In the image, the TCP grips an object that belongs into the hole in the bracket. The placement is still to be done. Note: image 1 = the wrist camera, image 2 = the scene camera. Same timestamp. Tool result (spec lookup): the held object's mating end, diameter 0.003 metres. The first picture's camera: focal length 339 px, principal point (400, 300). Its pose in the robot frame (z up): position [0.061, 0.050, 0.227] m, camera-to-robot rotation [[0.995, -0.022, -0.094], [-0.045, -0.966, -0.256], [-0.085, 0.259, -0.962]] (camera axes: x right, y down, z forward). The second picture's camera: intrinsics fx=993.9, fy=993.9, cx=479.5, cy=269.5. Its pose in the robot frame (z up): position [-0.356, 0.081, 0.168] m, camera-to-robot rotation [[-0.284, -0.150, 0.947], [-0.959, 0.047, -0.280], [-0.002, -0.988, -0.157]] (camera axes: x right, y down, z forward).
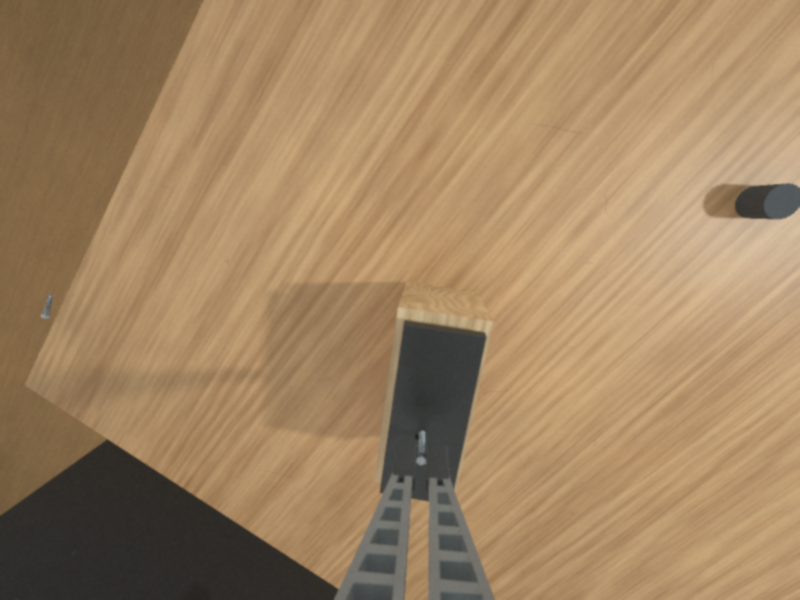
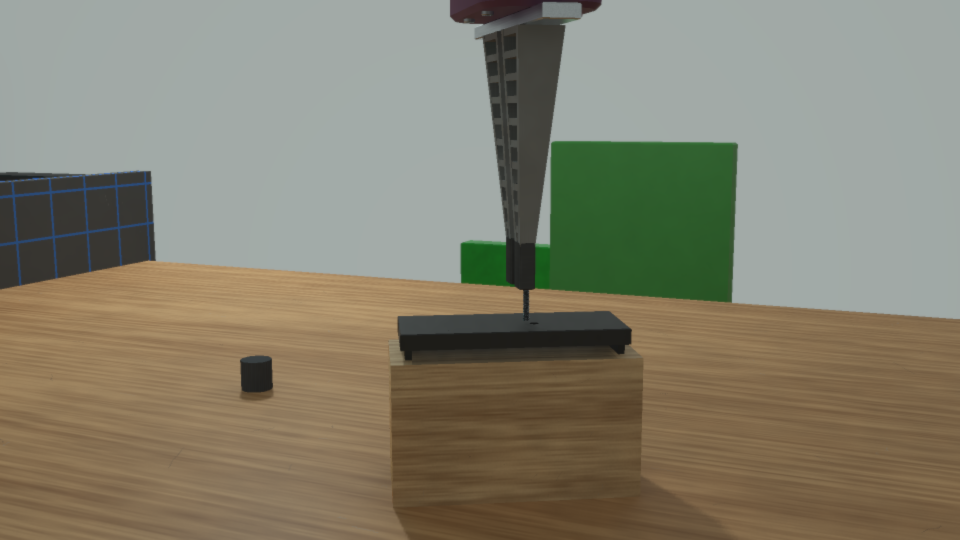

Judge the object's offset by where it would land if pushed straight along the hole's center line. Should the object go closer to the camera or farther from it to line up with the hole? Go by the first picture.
Farther
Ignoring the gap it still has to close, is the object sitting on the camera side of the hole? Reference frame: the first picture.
Yes
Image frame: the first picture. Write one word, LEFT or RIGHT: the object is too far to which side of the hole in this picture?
RIGHT
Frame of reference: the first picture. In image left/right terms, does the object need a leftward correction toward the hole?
Yes
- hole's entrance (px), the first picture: (418, 437)
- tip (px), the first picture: (422, 433)
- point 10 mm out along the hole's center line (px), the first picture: (417, 450)
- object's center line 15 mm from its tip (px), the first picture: (421, 453)
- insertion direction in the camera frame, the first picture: [0.09, -0.26, 0.96]
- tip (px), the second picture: (526, 320)
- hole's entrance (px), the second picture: (534, 323)
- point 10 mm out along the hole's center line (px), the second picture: (534, 301)
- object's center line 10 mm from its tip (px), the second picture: (526, 298)
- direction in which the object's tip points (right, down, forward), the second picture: [0.00, 0.99, 0.16]
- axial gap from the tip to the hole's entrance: 1.1 mm
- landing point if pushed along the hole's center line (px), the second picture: (526, 322)
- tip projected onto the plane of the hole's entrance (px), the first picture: (422, 431)
